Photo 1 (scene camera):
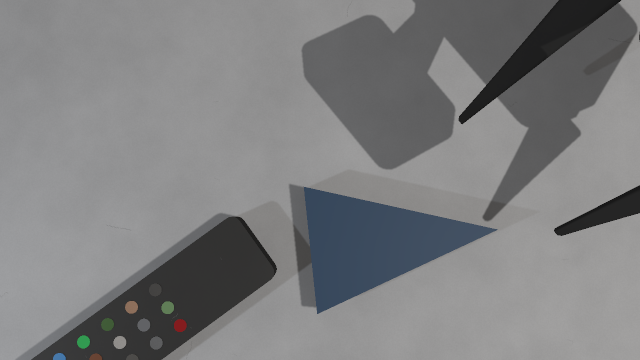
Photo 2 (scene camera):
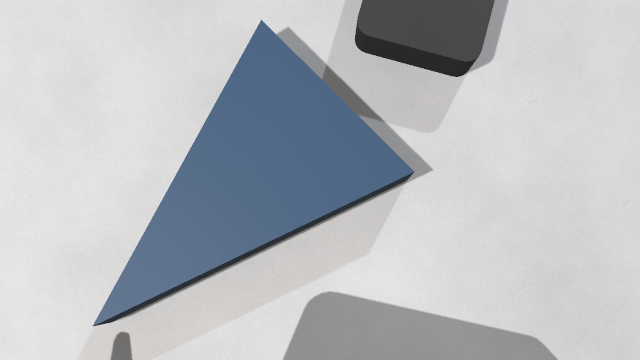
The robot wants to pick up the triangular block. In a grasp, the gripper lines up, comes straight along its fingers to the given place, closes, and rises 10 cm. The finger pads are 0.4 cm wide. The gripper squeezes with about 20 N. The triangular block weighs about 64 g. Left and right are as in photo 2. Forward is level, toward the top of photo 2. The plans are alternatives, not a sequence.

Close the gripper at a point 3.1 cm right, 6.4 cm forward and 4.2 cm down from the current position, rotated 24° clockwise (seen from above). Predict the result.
It's held firmly, and lifts cleanly.

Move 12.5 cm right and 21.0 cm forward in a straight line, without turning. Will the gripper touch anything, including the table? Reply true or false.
false

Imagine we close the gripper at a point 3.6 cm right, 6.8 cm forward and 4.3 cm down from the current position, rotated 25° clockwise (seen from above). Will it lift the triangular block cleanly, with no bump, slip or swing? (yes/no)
yes

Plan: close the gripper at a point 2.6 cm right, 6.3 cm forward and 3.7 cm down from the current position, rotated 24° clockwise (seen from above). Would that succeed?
Yes

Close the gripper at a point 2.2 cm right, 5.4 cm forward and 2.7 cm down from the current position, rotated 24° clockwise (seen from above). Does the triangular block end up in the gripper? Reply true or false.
false

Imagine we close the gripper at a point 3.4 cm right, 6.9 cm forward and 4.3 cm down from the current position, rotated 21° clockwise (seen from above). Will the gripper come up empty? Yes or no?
No

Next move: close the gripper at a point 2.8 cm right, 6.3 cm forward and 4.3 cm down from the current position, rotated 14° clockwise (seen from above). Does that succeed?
Yes.

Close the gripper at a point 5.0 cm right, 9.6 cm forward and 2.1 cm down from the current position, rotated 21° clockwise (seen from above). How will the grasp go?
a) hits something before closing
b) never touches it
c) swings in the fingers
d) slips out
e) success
b

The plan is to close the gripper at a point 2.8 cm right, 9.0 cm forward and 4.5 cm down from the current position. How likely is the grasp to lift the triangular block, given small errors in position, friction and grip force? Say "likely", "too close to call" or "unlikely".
unlikely

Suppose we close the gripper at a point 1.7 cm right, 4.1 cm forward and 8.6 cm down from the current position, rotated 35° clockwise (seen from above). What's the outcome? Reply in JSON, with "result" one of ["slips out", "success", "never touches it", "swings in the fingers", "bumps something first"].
{"result": "bumps something first"}
